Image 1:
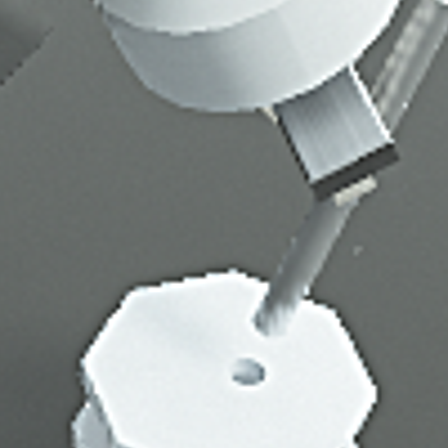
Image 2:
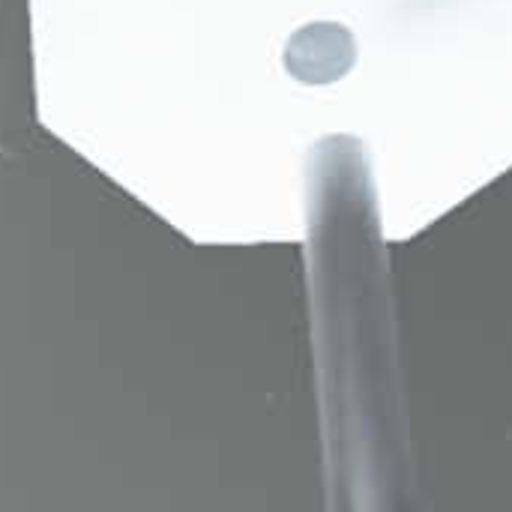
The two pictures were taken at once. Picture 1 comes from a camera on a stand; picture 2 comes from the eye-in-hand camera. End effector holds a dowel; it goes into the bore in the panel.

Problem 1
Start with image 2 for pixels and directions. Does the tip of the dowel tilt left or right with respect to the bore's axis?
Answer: right
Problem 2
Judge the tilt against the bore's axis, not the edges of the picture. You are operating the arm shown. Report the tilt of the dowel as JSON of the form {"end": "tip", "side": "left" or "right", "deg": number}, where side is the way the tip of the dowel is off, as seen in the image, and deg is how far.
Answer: {"end": "tip", "side": "right", "deg": 3.4}
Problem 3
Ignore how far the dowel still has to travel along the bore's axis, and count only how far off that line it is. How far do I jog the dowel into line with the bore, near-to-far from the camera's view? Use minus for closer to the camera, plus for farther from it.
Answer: -2 mm
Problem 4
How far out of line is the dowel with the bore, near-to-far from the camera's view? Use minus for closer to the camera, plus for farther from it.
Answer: +2 mm
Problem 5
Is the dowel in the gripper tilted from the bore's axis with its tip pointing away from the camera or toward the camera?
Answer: toward
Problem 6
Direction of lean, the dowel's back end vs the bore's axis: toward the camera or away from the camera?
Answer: away
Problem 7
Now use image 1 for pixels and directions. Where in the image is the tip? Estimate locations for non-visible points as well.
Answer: (267, 327)
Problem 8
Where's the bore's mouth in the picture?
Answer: (247, 372)
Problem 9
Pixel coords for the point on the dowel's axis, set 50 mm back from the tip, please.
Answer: (379, 114)
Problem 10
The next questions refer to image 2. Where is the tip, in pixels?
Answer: (334, 153)
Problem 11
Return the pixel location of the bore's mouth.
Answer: (320, 53)
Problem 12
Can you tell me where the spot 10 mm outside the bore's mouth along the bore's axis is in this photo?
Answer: (333, 120)
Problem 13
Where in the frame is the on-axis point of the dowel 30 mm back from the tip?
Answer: (369, 472)
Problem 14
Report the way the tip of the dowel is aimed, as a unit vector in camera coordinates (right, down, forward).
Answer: [-0.03, -0.90, 0.44]
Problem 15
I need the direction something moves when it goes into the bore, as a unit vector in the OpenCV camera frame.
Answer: [-0.03, -0.75, 0.66]
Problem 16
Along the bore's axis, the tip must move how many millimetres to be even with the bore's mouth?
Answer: 11 mm
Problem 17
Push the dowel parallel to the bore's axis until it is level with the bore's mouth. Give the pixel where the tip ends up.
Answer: (320, 77)
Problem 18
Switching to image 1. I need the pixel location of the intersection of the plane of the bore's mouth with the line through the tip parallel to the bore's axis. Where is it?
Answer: (259, 368)
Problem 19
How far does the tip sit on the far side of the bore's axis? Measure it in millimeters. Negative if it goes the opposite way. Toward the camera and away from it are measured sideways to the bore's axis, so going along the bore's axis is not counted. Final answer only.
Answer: 1
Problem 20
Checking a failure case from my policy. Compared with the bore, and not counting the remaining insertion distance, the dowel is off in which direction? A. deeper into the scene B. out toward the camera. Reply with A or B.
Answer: A
